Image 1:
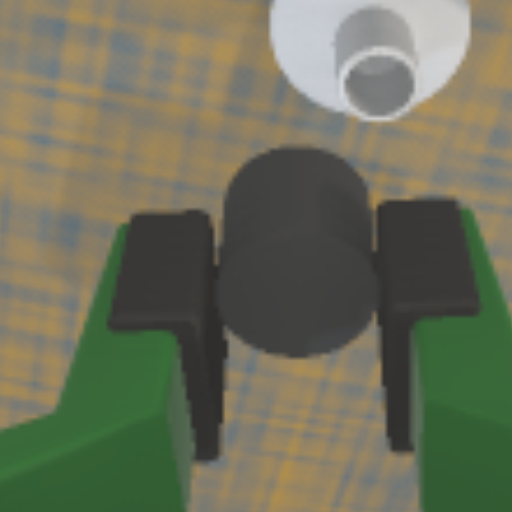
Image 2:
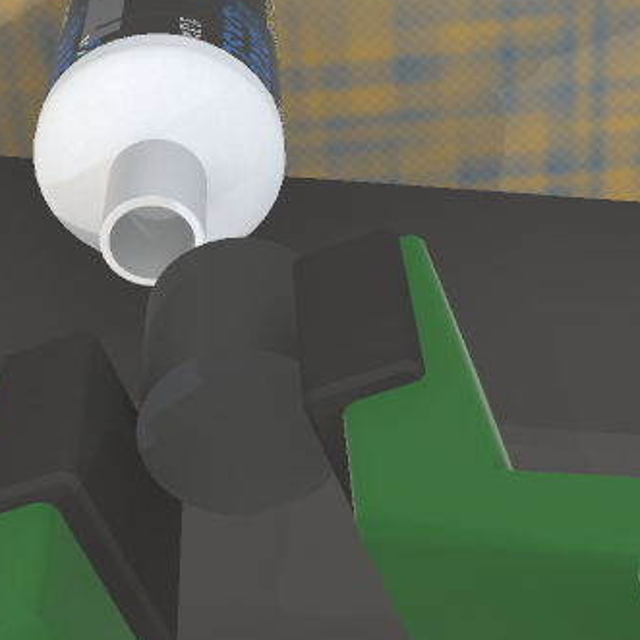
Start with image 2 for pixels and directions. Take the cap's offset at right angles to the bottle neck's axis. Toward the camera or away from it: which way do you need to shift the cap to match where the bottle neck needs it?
Away
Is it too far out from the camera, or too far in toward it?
Too far in toward the camera, 6.8 mm.
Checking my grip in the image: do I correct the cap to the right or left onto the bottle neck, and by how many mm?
Left, 8.3 mm
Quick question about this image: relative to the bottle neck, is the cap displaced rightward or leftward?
It's displaced rightward.
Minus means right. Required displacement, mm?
8.3 mm
